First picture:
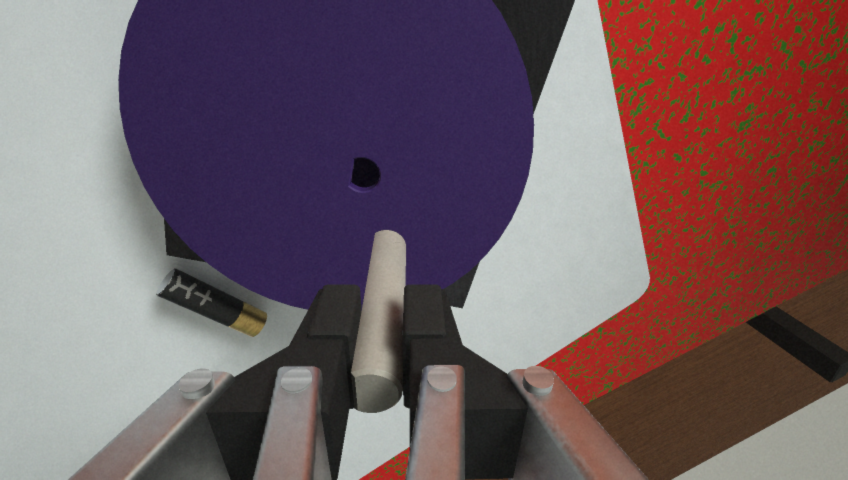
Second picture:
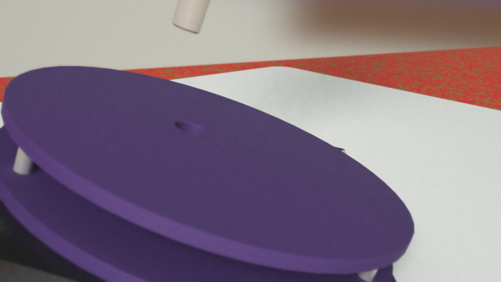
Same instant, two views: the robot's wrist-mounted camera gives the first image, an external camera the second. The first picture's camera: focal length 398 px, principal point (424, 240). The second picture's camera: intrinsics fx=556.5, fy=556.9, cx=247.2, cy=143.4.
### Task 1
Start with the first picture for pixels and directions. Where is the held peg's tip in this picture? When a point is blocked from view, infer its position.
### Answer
(386, 246)
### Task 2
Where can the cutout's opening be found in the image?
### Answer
(362, 175)
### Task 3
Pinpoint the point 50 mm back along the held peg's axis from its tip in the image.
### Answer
(373, 367)
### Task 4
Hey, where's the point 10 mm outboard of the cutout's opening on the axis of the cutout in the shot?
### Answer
(358, 185)
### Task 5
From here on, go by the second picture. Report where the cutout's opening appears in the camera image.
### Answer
(192, 128)
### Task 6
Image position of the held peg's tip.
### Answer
(187, 29)
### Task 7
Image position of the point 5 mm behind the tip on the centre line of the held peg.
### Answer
(191, 15)
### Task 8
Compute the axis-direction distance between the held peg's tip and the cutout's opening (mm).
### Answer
31.4 mm
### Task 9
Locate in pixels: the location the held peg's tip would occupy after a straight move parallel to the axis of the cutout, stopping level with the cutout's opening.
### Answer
(161, 110)
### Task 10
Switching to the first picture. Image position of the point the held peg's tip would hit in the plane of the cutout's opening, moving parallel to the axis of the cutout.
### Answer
(391, 205)
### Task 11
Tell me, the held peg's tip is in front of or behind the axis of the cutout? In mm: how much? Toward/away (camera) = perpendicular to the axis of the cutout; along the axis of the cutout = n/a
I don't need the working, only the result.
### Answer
behind, 9.4 mm
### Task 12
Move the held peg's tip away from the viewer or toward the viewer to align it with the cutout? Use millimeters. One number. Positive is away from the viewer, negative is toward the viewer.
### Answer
-9.4
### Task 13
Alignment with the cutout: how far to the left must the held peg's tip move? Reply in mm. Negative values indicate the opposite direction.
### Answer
12.9
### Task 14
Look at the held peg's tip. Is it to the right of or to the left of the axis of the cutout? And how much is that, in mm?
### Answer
right, 12.9 mm
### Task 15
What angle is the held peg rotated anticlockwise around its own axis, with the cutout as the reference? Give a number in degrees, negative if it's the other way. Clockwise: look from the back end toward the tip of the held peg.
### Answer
13
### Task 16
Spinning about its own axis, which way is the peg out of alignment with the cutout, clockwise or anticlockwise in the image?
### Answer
It's out anticlockwise.
